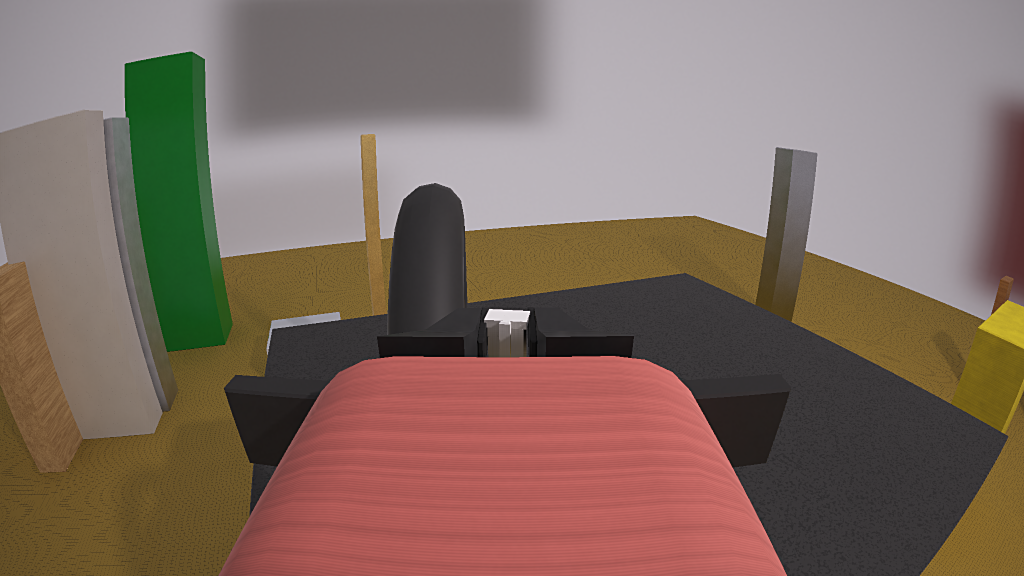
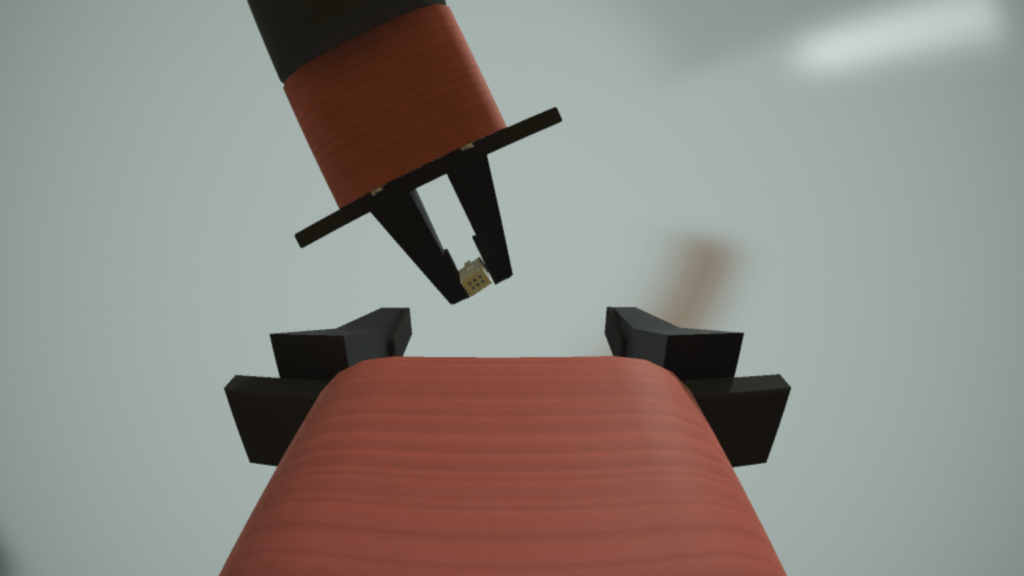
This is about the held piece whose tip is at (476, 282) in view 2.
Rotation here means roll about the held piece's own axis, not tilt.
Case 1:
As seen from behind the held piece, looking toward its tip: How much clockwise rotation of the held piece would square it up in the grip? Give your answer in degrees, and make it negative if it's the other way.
-8.0

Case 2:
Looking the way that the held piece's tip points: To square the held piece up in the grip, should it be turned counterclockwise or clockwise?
counterclockwise

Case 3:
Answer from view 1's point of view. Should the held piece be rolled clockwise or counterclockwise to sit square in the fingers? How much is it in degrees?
8.0° counterclockwise
